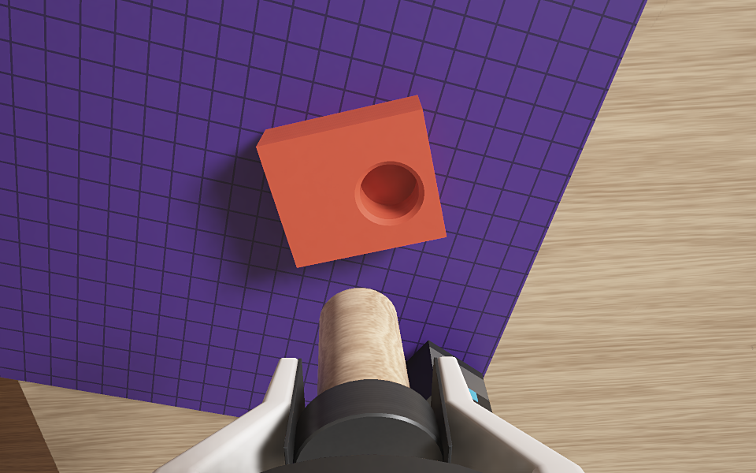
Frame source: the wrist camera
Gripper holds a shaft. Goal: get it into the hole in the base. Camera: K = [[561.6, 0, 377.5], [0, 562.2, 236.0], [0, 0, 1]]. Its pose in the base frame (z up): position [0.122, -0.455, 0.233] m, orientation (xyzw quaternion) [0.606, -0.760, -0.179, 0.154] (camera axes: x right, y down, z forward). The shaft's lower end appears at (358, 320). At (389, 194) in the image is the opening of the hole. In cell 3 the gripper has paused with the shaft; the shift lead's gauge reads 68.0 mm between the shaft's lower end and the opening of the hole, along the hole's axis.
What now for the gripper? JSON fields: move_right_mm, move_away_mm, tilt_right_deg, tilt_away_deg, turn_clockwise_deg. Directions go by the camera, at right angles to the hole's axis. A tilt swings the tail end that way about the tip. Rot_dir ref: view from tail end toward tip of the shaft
{"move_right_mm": 12.3, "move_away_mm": -13.0, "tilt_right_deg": -3, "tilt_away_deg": 0, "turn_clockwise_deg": 0}
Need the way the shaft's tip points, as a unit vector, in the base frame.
[0.01, 0.06, -1.00]
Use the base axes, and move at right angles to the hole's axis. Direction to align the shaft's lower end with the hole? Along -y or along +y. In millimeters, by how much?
-y, 14.6 mm
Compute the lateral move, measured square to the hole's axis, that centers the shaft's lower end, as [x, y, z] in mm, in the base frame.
[10.3, -14.6, 0.0]
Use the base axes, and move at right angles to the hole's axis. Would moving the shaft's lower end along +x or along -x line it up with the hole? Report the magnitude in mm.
+x, 10.3 mm
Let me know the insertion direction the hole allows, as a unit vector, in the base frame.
[0.00, 0.00, -1.00]
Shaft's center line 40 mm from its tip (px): (365, 417)
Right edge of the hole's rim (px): (419, 193)
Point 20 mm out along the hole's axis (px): (391, 215)
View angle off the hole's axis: 23 degrees
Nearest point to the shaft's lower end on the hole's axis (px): (397, 283)
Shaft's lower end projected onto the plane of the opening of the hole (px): (360, 224)
